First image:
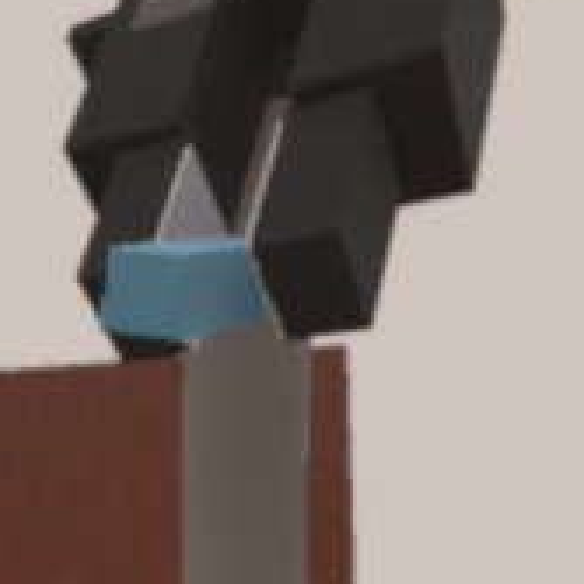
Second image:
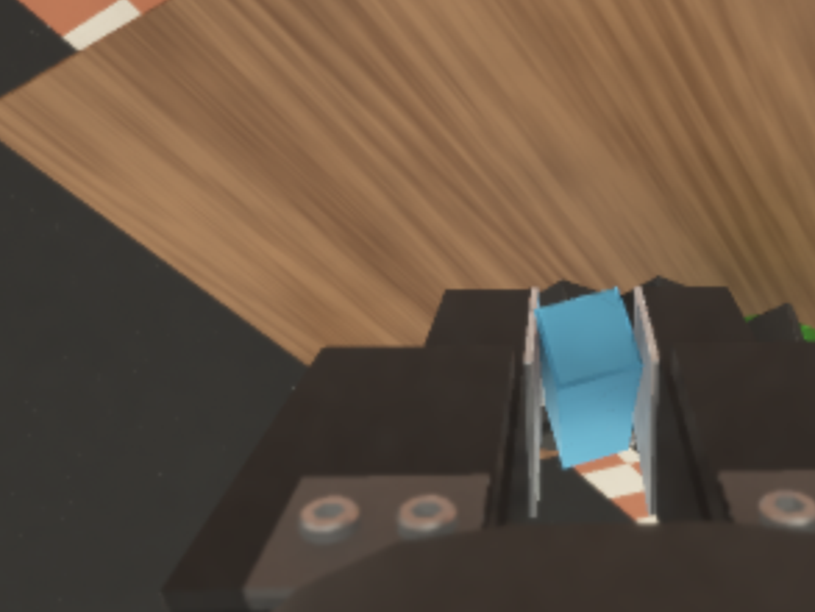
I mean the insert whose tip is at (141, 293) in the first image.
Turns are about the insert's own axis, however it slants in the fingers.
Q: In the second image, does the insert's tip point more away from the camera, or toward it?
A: away
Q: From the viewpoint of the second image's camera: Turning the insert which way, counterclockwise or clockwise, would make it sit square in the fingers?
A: clockwise
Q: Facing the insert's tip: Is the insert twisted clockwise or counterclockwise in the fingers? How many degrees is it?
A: clockwise, 15°
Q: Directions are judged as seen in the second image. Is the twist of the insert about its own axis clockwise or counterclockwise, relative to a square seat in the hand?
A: counterclockwise
